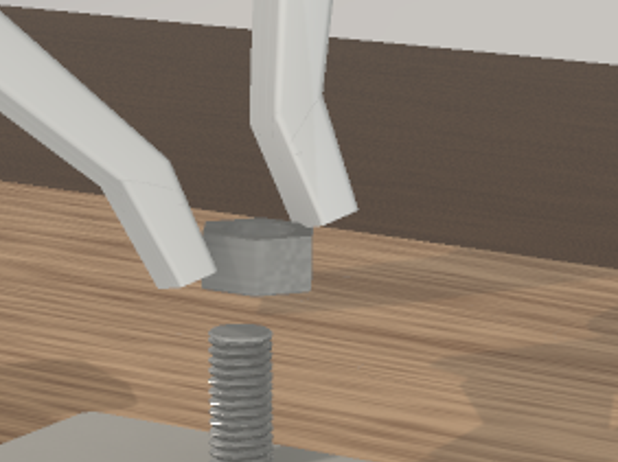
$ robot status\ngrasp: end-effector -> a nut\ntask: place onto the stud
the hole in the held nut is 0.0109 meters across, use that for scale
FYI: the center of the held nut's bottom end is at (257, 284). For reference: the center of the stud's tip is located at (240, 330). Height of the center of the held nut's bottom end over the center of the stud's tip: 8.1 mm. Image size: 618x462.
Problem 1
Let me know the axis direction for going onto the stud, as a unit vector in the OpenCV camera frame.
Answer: [0.03, 0.98, 0.18]
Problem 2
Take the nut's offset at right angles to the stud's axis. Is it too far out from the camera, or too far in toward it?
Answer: Too far in toward the camera, 4 mm.
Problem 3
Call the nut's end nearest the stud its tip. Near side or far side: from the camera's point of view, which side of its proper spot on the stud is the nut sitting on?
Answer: Near side
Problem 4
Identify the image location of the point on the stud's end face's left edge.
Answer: (208, 330)
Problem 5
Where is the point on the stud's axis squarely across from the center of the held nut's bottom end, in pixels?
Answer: (240, 278)
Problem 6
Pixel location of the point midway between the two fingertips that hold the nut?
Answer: (256, 249)
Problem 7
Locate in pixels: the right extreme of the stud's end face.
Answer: (272, 330)
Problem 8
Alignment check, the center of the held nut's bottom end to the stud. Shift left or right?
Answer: left
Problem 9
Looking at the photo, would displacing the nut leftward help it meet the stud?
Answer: Yes
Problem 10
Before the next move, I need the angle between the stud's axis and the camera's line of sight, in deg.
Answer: 76
